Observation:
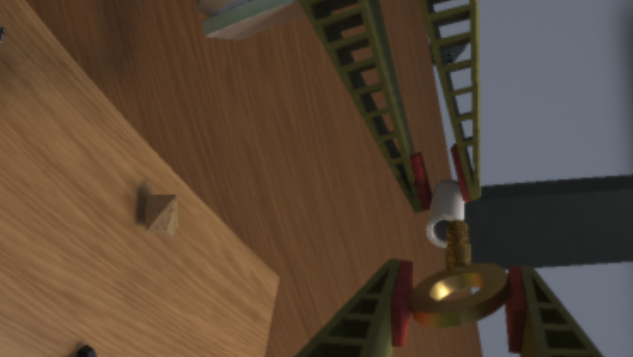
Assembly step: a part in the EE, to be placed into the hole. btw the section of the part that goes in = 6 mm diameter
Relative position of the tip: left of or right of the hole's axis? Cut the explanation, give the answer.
Right

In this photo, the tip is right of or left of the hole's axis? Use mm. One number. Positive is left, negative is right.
-3.7

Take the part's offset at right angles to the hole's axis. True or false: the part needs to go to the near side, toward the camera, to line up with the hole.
False

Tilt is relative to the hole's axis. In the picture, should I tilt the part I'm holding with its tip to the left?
No

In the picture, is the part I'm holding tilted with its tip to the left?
Yes

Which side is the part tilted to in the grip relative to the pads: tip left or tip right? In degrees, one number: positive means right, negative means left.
-2

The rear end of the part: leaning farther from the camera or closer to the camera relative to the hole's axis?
Closer
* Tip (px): (457, 228)
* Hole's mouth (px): (444, 231)
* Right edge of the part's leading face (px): (468, 229)
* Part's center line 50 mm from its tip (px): (459, 314)
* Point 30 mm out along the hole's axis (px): (437, 289)
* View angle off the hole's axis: 28°
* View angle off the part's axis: 19°
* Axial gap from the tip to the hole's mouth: 2.9 mm
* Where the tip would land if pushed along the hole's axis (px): (458, 224)
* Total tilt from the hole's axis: 8°
